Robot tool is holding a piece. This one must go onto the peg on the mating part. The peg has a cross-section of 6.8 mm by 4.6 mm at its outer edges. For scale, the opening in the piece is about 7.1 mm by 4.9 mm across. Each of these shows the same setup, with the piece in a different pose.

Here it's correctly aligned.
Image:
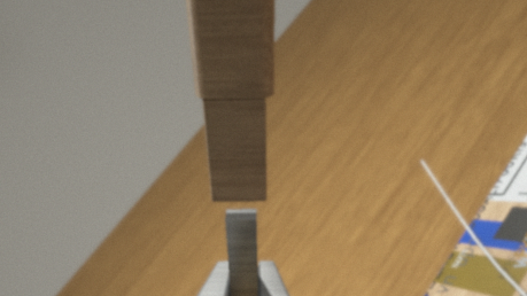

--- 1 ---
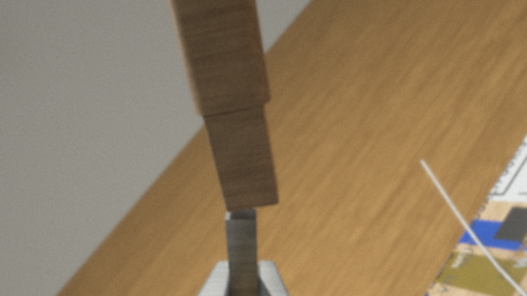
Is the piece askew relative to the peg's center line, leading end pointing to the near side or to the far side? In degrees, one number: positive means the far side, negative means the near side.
0

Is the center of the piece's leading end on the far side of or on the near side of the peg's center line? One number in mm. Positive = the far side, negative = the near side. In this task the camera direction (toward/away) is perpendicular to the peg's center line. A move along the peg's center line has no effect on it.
1

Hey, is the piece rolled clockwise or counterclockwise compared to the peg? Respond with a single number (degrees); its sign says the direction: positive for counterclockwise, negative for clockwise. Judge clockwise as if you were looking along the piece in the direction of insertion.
0

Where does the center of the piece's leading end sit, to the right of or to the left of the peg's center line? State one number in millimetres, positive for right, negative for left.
3

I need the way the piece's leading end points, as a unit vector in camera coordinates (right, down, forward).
[0.17, 0.79, 0.59]

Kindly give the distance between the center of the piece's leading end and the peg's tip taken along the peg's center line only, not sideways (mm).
3

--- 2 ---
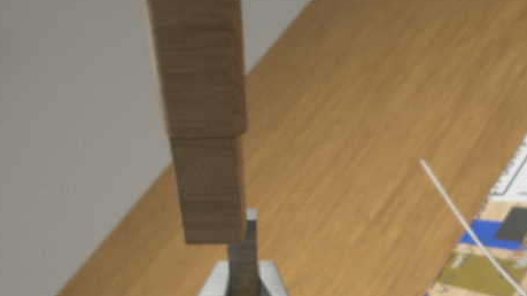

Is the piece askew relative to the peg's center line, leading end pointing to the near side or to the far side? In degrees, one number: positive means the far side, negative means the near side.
-3

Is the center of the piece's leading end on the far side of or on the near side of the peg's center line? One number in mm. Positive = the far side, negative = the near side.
-10

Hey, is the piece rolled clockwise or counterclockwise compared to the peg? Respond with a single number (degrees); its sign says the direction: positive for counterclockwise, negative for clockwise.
-3

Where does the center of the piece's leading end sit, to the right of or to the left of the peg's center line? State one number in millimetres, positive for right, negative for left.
-5

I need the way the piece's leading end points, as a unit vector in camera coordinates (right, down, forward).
[0.04, 0.83, 0.56]

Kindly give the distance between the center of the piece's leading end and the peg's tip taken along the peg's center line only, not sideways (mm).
2

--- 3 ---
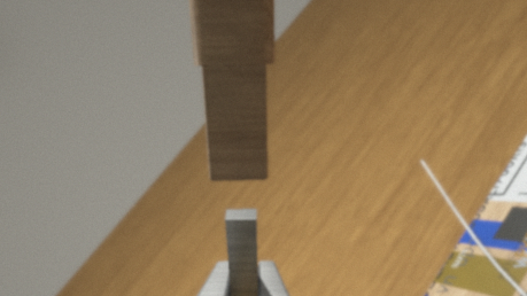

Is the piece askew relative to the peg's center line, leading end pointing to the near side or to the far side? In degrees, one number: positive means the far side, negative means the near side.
-10

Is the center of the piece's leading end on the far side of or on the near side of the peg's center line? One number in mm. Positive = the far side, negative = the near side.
-2

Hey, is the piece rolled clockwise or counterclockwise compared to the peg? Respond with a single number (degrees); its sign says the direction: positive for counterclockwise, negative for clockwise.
2

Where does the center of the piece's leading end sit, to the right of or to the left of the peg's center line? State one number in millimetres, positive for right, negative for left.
0

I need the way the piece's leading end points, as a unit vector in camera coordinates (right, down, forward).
[0.02, 0.89, 0.45]

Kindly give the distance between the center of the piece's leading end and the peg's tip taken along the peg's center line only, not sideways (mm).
10

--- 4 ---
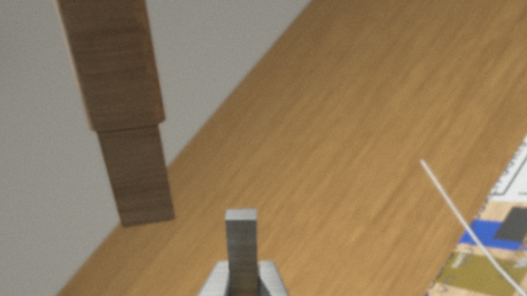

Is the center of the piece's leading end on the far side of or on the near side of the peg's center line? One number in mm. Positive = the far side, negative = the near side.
4

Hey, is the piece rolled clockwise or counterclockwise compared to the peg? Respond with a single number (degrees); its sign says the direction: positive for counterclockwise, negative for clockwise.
14

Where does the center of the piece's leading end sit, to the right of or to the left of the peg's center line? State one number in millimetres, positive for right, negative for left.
-20

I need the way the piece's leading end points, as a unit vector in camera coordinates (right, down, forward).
[0.05, 0.80, 0.60]

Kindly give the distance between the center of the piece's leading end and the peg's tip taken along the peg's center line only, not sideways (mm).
0

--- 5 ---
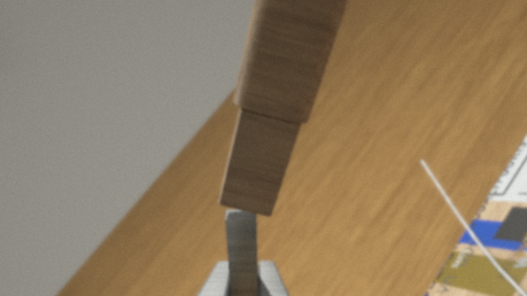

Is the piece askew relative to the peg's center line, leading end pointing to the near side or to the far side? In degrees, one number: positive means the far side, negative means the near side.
3

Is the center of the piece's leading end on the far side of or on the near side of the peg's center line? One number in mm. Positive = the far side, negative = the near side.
0

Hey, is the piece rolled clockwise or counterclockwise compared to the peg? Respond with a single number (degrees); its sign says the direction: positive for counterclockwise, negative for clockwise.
-1

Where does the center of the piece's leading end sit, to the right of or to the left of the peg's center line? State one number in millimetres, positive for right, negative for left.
1

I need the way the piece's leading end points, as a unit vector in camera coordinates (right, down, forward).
[-0.25, 0.75, 0.61]

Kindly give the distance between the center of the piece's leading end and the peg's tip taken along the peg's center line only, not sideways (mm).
3

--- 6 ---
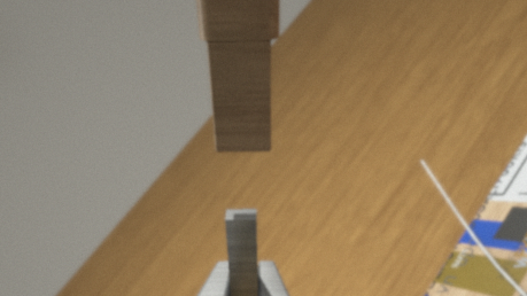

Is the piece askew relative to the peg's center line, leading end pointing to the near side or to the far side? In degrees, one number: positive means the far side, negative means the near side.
0

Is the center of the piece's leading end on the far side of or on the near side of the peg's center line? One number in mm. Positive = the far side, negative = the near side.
6

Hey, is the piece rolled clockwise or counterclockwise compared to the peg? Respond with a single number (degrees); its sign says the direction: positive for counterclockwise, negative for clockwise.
0

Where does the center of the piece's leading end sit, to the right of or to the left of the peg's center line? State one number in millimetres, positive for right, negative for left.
1

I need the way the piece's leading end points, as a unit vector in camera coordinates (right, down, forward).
[0.02, 0.80, 0.60]

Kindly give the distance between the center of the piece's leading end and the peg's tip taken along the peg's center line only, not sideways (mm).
14

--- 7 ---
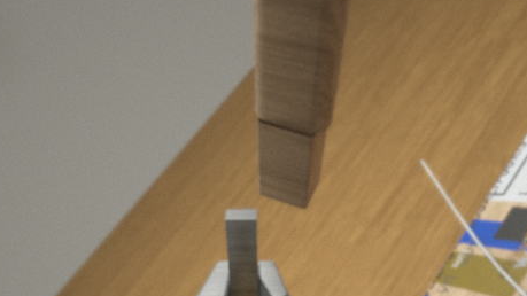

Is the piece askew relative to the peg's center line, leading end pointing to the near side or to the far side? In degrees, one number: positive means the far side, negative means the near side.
21

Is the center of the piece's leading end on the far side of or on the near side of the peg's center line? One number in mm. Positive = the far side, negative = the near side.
6

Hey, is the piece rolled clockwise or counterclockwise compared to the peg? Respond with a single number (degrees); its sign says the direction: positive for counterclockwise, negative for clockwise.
-24

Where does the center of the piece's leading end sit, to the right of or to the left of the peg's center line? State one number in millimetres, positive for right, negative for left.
11

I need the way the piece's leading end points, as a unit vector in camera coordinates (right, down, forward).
[0.01, 0.53, 0.85]

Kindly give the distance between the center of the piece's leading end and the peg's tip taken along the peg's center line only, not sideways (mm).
3
